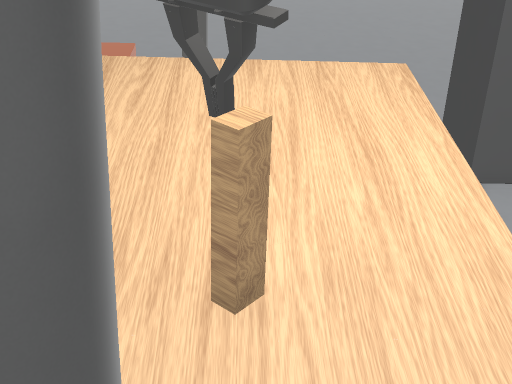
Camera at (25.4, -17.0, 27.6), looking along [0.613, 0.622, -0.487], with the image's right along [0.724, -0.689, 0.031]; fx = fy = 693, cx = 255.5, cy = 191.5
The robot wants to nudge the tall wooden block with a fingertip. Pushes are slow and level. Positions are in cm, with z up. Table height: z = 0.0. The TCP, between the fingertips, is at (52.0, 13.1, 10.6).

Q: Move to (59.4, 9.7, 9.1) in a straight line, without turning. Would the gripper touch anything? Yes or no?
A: No
